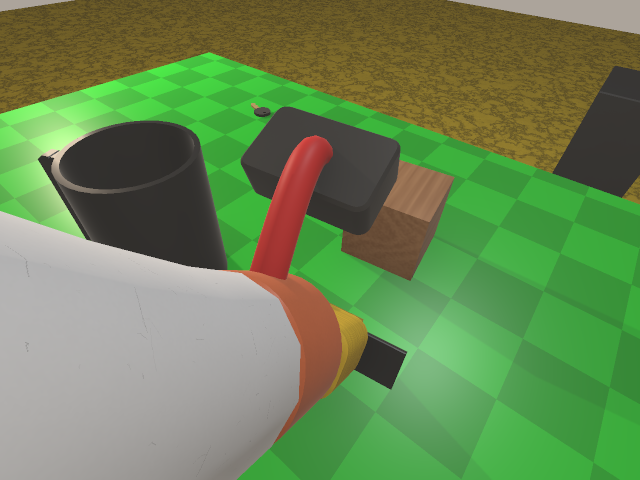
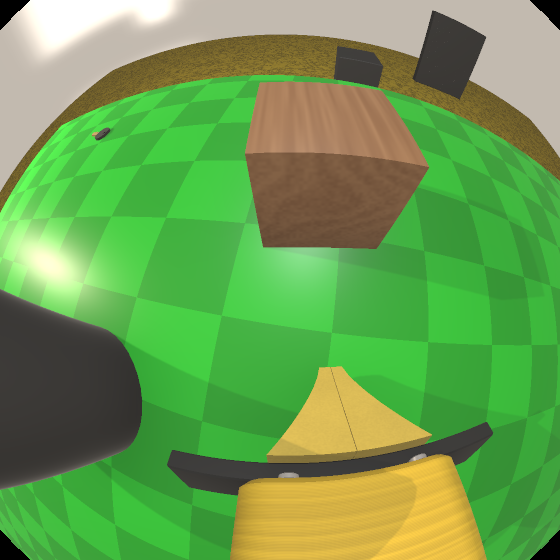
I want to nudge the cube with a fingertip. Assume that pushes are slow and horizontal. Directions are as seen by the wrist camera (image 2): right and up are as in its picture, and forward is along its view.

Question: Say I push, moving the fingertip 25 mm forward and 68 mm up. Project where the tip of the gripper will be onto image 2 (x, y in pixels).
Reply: (319, 222)

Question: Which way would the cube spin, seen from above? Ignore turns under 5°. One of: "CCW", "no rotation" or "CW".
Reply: no rotation

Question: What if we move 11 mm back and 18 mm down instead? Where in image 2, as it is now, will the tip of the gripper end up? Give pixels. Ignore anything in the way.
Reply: (331, 421)

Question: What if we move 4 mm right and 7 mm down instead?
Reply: (337, 387)

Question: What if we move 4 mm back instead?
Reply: (330, 376)

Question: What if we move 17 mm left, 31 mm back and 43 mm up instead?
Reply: (294, 265)
